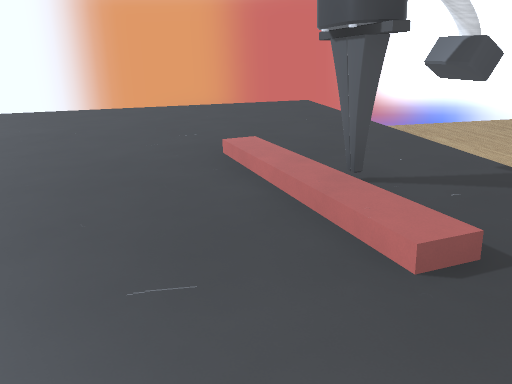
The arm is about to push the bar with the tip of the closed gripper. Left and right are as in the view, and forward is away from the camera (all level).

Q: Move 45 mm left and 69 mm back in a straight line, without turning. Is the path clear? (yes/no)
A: no
